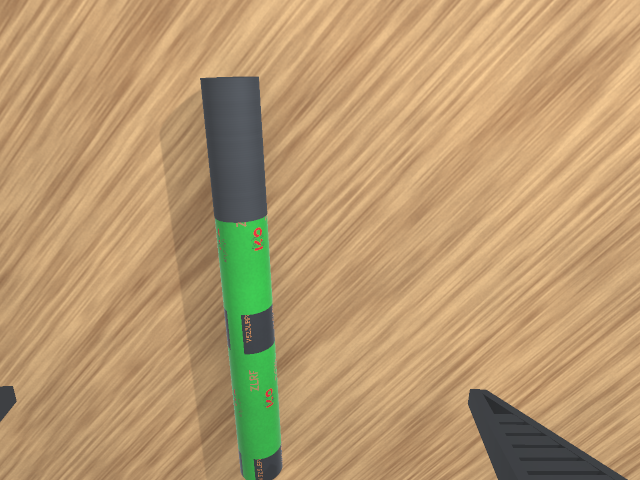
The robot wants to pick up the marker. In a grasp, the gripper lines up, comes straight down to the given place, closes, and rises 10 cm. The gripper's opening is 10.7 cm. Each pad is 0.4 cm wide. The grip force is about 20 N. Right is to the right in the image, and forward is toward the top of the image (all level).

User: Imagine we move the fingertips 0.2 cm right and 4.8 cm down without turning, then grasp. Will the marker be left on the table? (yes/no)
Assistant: no
